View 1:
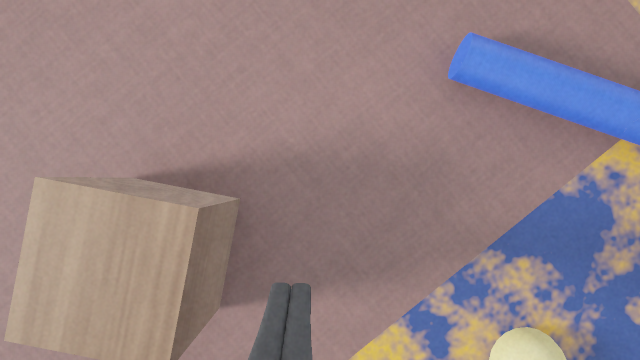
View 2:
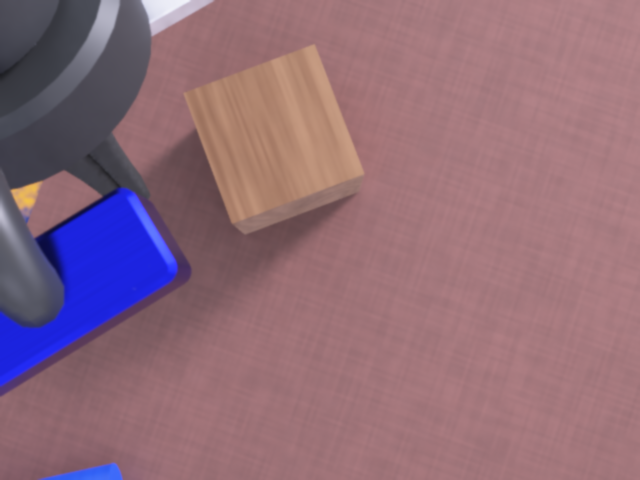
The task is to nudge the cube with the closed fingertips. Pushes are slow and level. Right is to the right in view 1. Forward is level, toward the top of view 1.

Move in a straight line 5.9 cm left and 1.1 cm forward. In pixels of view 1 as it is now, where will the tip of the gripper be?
[123, 265]

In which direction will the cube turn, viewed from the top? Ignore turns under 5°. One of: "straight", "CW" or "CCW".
straight

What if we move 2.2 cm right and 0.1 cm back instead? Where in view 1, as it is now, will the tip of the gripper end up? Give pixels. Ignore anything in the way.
[354, 298]

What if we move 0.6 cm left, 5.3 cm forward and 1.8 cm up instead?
[263, 138]

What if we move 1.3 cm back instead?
[291, 334]

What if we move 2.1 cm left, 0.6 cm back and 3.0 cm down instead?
[250, 286]

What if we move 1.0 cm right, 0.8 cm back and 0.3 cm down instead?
[320, 315]

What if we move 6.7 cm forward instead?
[291, 102]
